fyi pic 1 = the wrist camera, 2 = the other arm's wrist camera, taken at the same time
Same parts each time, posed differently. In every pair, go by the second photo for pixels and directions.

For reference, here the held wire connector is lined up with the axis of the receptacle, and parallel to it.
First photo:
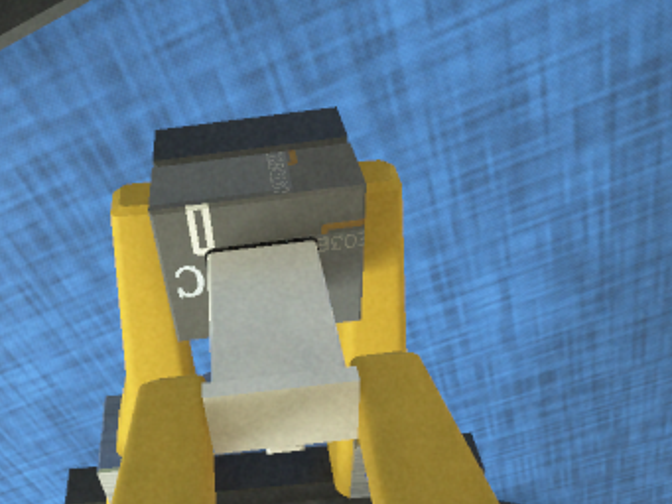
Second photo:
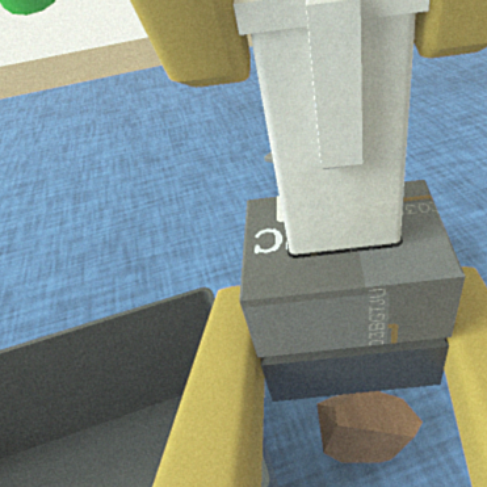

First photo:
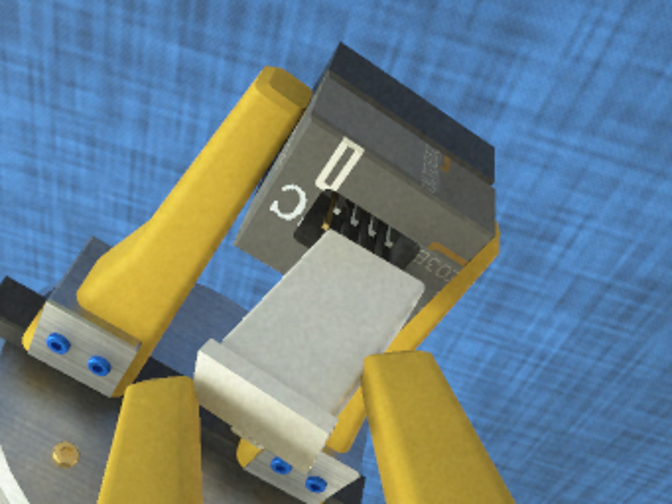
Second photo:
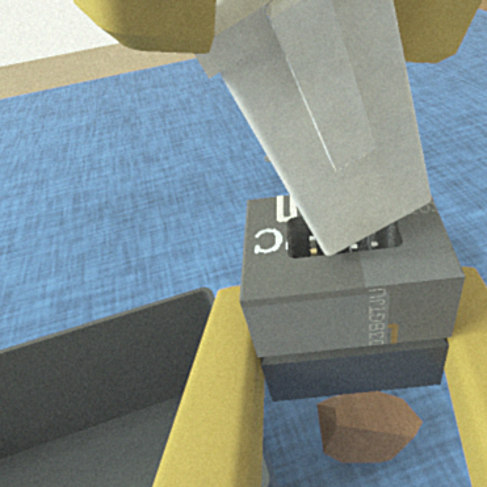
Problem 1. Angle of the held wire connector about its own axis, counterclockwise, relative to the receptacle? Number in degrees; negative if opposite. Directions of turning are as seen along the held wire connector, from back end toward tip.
14
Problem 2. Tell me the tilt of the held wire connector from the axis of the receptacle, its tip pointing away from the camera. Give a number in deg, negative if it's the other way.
12
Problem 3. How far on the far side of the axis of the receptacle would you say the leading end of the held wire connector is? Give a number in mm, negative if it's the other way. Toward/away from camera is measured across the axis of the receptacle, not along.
-1
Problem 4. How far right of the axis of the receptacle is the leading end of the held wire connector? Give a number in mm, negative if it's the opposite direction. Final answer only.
3
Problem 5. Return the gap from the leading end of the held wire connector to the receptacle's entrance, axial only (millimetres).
4

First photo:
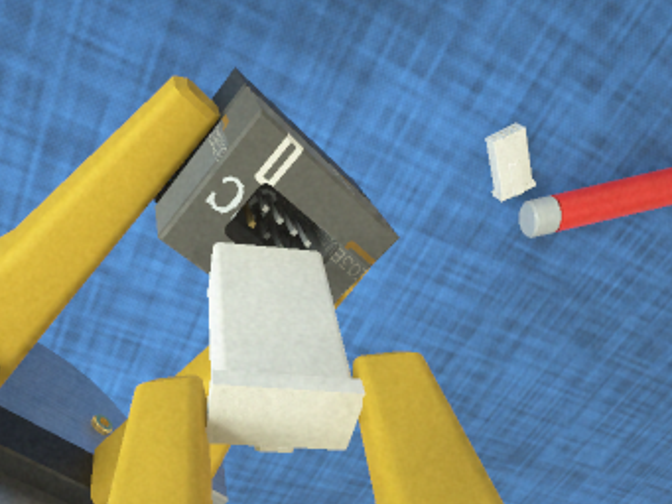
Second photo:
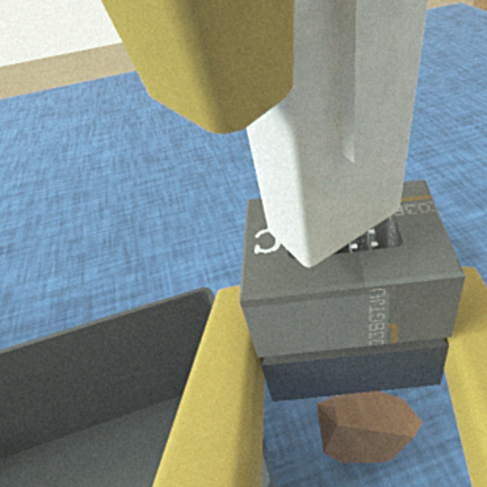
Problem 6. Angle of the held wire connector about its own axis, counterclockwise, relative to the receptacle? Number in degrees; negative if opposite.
34
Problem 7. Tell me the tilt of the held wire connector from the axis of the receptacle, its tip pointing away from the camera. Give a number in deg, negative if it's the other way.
9
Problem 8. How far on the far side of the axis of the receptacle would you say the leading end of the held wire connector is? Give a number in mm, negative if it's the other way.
-4
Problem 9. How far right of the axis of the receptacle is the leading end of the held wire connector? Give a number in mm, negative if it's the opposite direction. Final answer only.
-1
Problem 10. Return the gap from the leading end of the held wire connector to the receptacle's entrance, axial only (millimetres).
5

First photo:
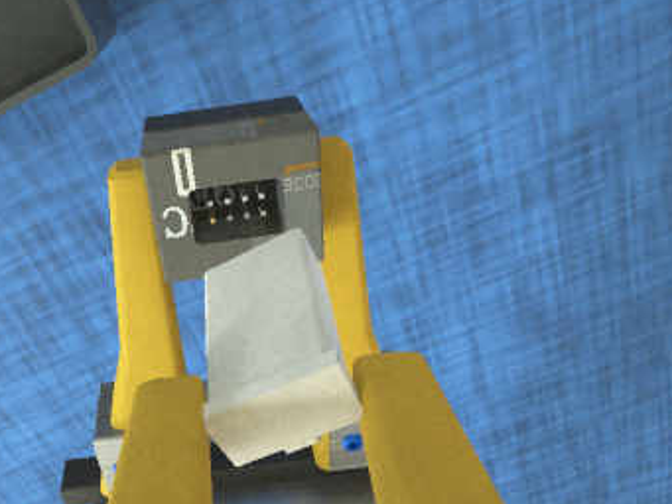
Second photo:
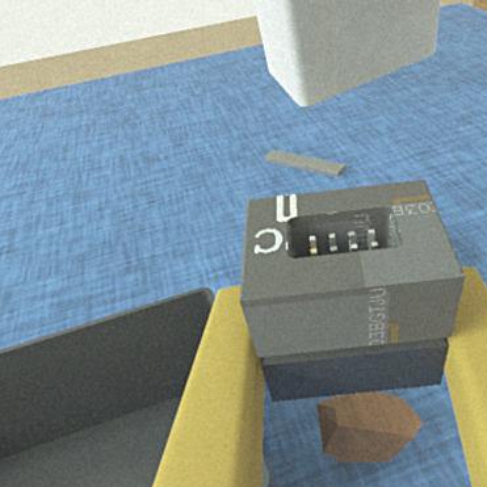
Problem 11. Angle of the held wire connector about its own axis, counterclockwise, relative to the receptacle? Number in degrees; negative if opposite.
22
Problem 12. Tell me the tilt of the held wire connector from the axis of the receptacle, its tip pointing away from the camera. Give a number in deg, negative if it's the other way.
9
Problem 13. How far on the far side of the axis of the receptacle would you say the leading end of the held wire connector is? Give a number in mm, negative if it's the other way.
-1
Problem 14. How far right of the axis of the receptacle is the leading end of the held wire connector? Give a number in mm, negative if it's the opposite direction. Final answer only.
2
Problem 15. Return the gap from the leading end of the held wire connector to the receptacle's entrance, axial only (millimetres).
19

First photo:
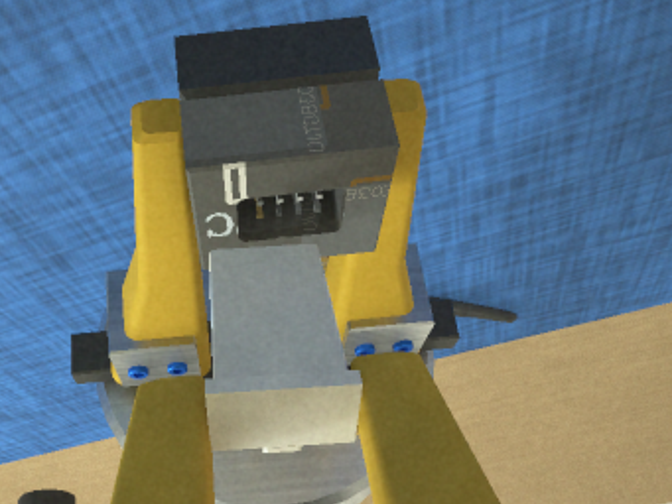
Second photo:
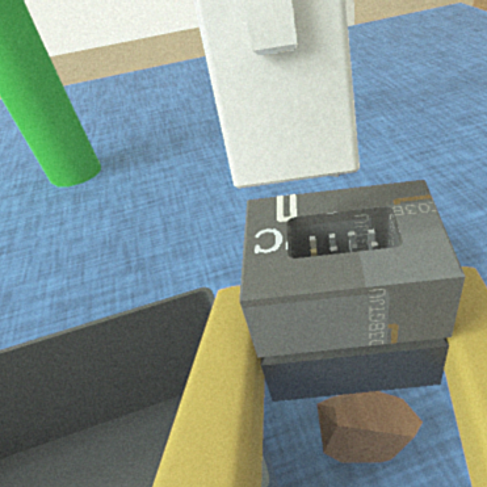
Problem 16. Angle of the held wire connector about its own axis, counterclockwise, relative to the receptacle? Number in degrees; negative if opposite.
-2
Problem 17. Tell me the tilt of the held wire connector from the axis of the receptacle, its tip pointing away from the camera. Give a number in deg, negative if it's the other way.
-21
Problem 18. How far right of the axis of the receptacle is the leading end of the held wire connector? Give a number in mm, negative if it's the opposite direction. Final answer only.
-4
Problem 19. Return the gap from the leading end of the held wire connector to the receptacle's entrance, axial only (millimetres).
8

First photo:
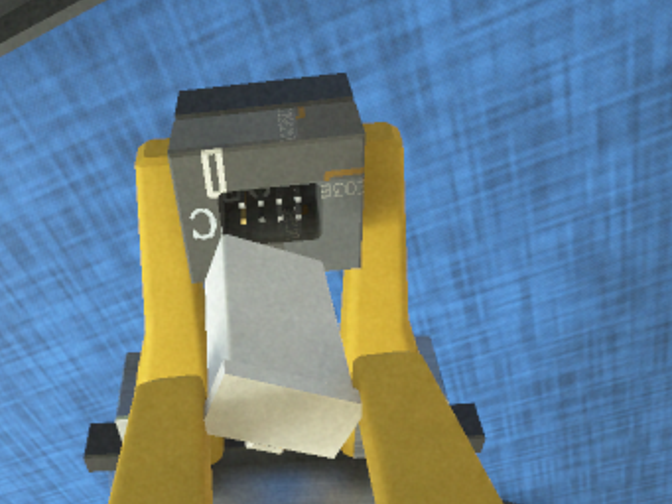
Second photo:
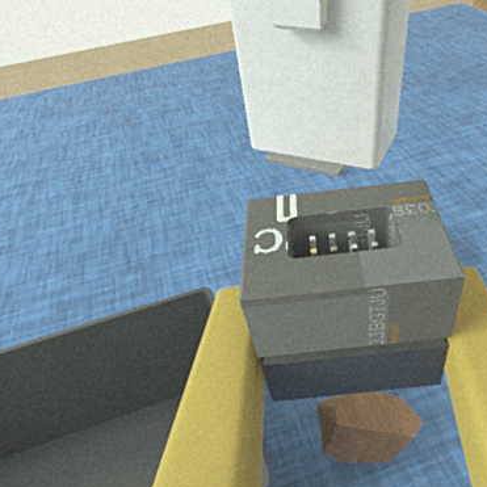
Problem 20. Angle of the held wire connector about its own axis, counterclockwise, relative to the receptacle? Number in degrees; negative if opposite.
-25
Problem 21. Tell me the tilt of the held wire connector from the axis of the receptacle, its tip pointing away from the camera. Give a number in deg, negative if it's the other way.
1
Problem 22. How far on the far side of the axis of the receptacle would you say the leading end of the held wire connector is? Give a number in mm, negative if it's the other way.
-1
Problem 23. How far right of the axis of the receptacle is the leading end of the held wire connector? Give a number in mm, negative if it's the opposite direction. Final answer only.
-1
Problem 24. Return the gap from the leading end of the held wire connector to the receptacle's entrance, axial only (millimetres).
12
